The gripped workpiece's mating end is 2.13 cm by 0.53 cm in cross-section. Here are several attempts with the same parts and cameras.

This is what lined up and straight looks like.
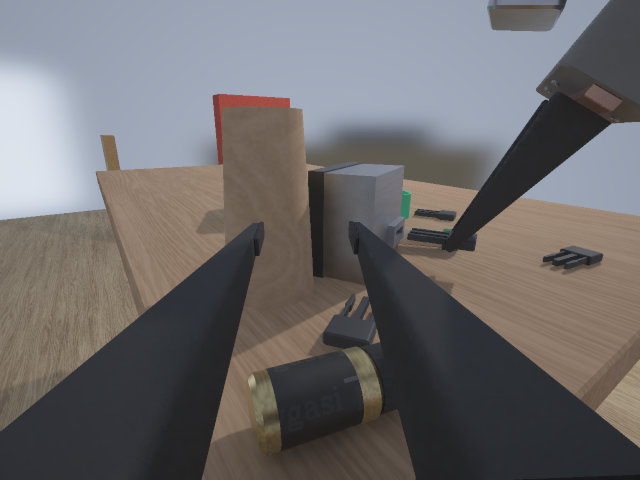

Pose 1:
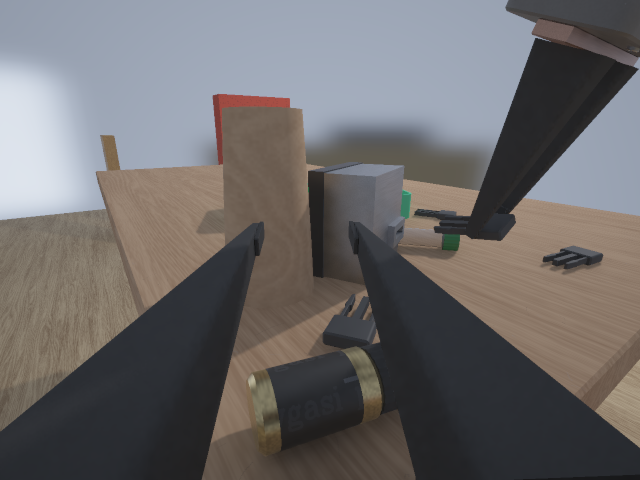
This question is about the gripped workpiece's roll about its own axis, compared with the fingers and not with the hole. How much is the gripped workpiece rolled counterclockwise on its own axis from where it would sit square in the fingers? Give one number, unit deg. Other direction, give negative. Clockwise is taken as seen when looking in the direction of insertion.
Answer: 17
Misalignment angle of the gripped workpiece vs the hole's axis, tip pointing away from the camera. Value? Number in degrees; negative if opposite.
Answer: 25
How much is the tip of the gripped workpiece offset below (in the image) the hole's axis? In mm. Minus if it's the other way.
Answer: -10.5
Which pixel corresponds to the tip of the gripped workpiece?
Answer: (440, 224)
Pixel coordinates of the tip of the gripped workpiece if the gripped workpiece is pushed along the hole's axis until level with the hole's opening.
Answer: (400, 219)
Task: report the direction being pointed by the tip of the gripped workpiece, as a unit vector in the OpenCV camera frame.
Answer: [-0.63, -0.08, 0.77]
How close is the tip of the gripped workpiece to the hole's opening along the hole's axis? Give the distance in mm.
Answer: 31.7 mm

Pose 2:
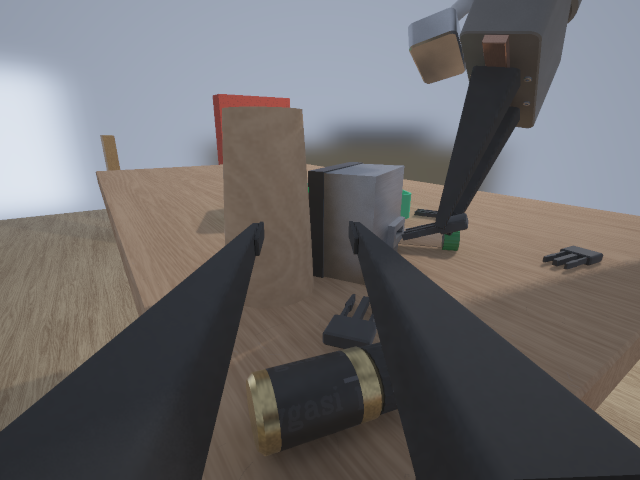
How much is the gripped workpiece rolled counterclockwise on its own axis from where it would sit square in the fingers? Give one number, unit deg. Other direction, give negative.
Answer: 26
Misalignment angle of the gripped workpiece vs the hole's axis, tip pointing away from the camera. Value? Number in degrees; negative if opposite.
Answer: 3
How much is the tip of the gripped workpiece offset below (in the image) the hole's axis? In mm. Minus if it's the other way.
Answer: 1.5
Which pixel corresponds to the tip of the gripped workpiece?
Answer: (404, 234)
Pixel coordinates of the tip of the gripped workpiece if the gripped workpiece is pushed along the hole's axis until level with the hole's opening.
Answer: (400, 234)
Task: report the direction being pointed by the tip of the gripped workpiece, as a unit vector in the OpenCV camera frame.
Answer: [-0.86, 0.21, 0.47]
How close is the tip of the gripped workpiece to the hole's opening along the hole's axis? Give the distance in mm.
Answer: 3.2 mm

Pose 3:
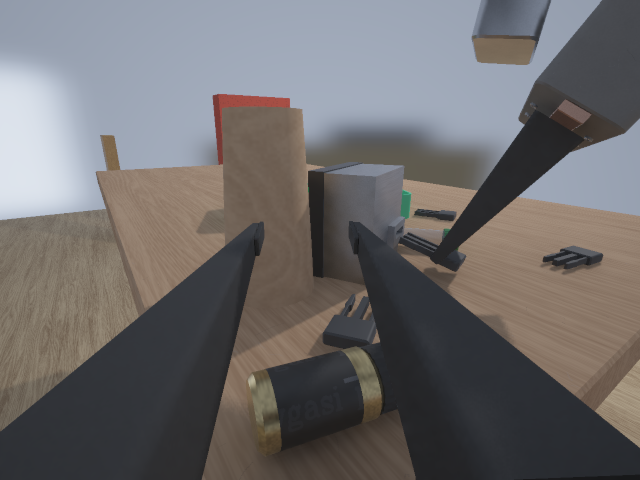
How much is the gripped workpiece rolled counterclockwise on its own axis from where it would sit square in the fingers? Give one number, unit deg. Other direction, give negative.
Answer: 8
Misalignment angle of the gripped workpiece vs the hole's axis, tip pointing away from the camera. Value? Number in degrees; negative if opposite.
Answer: 3
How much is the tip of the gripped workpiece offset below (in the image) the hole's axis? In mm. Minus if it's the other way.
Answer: 3.6
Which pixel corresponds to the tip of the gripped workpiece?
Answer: (403, 237)
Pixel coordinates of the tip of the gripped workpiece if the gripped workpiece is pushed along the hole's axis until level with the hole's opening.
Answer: (399, 236)
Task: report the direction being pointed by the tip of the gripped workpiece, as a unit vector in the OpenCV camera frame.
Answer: [-0.80, -0.42, 0.43]
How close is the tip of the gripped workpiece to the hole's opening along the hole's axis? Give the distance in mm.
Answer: 3.2 mm

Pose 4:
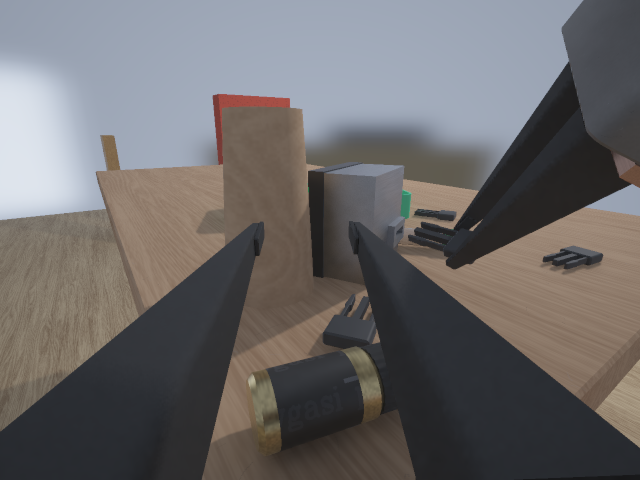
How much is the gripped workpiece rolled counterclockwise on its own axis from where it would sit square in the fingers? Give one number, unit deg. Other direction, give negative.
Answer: -2
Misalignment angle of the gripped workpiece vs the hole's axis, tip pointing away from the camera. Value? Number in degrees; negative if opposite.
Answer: 20
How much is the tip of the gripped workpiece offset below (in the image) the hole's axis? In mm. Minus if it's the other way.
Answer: -2.6
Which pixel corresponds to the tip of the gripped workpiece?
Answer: (415, 230)
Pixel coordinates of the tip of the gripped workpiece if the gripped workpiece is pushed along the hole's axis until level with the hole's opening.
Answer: (394, 228)
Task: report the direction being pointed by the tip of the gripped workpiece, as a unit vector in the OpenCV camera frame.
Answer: [-0.66, -0.27, 0.70]
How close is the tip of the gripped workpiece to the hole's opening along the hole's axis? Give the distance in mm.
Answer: 15.9 mm

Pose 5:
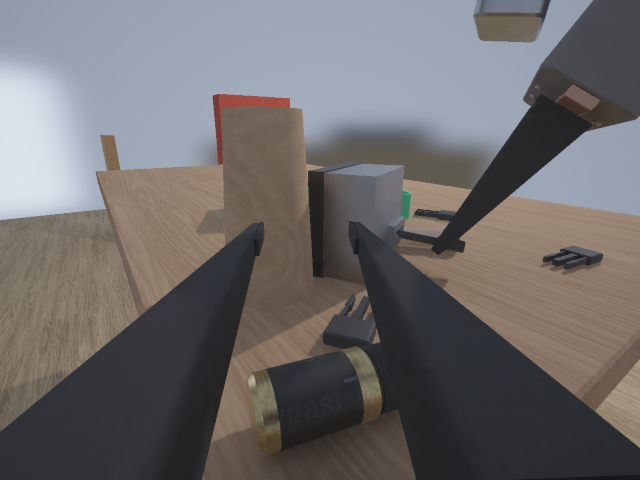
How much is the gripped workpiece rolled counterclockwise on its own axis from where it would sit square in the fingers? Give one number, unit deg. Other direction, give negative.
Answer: -18
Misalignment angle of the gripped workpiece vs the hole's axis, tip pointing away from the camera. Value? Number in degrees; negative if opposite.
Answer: -1
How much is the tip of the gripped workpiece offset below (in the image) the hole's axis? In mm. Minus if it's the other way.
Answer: 1.7
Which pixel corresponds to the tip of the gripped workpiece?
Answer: (400, 234)
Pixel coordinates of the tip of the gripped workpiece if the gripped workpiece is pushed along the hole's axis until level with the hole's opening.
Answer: (398, 234)
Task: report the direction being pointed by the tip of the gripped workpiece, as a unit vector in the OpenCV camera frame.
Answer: [-0.89, -0.21, 0.40]
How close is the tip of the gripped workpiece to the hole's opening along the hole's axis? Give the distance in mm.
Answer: 1.5 mm

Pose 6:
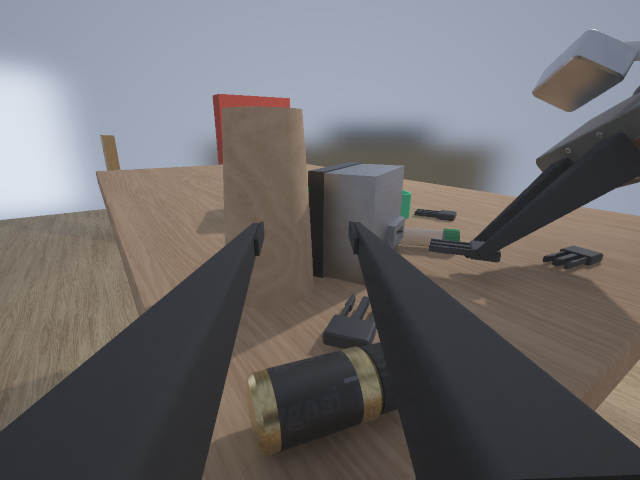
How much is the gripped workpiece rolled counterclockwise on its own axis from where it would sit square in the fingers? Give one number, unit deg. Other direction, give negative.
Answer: 22
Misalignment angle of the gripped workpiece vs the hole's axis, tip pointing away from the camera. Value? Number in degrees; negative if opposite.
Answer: -5
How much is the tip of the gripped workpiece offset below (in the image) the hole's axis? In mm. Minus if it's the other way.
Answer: 6.8
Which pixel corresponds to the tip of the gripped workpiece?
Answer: (429, 244)
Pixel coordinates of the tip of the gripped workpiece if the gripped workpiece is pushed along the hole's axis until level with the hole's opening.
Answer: (398, 240)
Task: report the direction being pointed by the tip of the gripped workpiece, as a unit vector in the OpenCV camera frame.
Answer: [-0.93, -0.12, 0.35]
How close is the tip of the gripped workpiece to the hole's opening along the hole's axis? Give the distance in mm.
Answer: 25.4 mm

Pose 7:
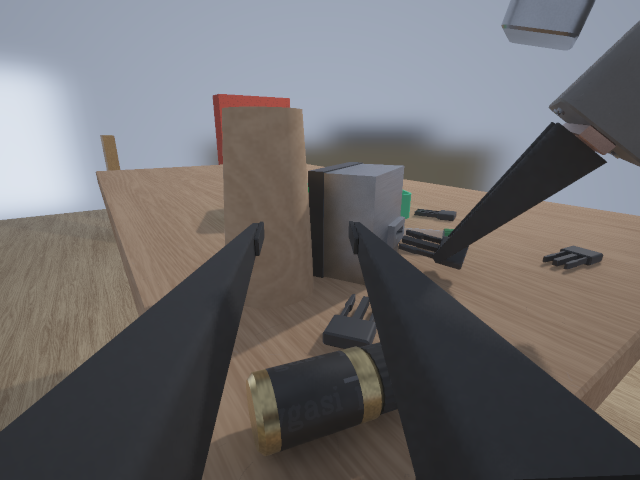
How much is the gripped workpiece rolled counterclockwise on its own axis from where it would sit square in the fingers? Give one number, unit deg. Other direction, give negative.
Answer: 27
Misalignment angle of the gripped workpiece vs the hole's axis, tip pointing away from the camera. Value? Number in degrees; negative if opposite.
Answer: 1
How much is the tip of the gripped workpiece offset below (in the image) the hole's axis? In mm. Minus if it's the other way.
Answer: 5.2
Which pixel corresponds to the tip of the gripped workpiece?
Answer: (402, 238)
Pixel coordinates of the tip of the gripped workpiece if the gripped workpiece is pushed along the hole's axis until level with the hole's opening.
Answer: (399, 238)
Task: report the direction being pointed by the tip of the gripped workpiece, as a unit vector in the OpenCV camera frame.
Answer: [-0.86, -0.27, 0.44]
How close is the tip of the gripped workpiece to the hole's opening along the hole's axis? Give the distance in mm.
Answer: 3.1 mm
